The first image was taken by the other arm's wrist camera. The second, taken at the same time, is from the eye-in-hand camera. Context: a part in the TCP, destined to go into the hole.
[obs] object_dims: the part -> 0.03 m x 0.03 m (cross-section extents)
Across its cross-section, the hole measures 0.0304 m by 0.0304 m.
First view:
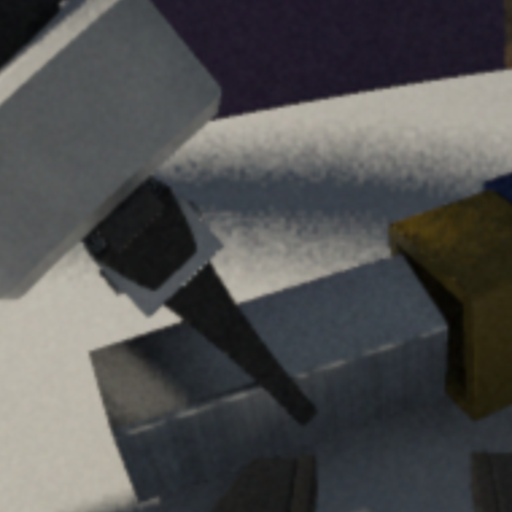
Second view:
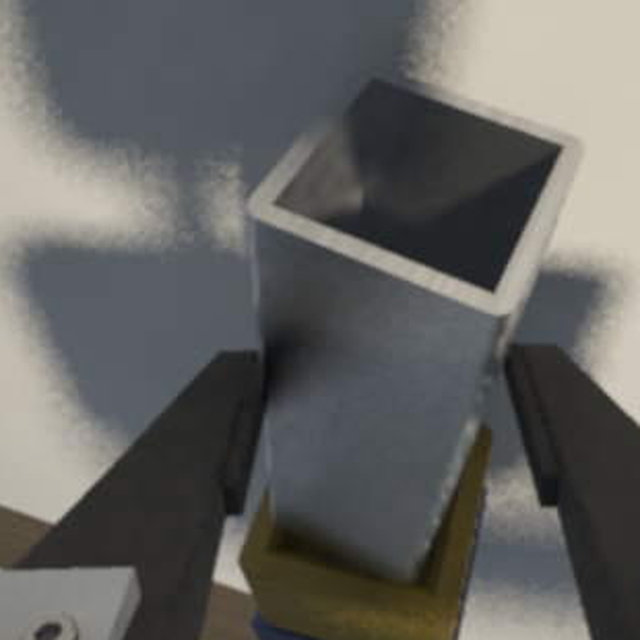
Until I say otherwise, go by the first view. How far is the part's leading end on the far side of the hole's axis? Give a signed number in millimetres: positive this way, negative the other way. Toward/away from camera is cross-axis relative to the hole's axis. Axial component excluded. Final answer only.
-0.1

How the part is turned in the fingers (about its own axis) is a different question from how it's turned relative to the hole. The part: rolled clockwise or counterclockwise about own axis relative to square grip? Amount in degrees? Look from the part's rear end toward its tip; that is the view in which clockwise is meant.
clockwise, 26°

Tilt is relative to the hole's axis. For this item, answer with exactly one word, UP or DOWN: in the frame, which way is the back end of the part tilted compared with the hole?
UP

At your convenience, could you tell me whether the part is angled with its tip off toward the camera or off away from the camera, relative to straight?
Toward

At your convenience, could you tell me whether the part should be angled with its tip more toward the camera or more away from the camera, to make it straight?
Away

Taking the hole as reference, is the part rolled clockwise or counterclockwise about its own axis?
clockwise
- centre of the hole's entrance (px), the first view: (431,322)
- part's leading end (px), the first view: (421,326)
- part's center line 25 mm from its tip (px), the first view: (334,354)
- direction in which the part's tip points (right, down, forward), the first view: [0.92, -0.31, 0.25]
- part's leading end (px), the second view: (371,487)
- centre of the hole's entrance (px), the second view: (372,493)
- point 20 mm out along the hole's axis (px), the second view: (369,445)
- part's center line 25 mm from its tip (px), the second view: (382,427)
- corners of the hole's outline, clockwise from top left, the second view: (323,412), (461,444), (428,586), (275,546)
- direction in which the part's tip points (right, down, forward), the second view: [-0.09, 0.61, 0.78]
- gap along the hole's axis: 3.1 mm
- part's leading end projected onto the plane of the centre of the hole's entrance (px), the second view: (372,493)
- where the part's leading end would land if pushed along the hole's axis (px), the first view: (431,322)
